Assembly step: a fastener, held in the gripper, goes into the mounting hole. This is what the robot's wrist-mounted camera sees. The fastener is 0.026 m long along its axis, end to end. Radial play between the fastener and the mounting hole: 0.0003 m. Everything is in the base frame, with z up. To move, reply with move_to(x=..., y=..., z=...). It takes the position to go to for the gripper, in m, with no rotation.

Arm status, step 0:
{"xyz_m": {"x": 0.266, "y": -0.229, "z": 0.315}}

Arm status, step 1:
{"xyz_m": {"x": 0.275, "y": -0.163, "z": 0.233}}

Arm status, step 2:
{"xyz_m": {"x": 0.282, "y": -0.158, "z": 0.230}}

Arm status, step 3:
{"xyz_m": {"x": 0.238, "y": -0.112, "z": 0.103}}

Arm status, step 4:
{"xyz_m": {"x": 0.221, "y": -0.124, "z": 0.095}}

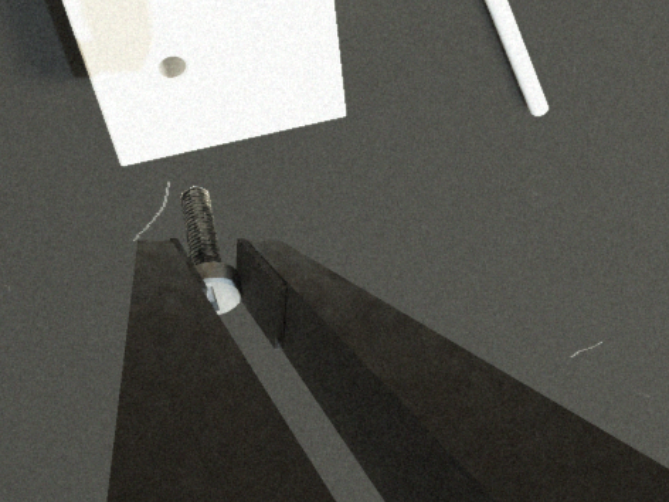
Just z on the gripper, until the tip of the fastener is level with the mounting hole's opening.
move_to(x=0.221, y=-0.124, z=0.054)
